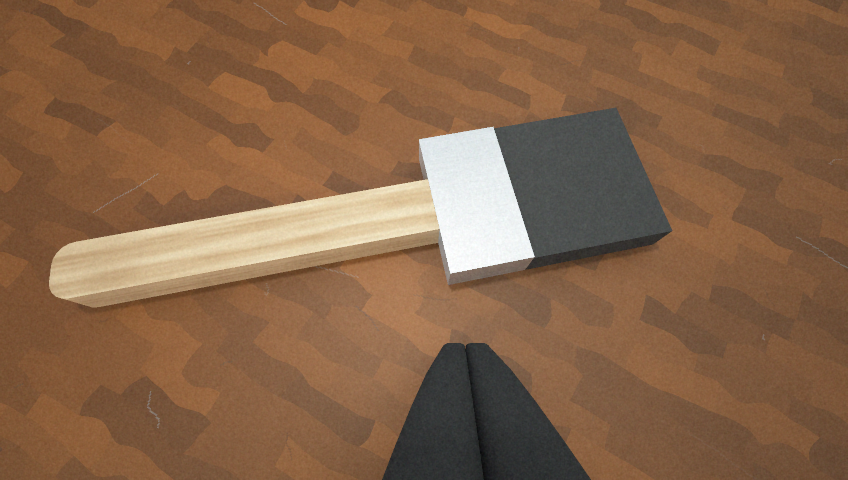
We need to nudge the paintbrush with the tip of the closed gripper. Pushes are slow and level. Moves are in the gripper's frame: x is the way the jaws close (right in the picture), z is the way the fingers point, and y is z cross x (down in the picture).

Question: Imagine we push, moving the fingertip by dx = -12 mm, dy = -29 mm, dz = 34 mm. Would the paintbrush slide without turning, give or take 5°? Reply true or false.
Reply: true

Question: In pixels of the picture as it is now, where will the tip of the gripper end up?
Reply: (423, 213)

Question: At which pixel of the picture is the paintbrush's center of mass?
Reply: (425, 212)

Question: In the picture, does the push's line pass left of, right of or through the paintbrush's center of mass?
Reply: Through it
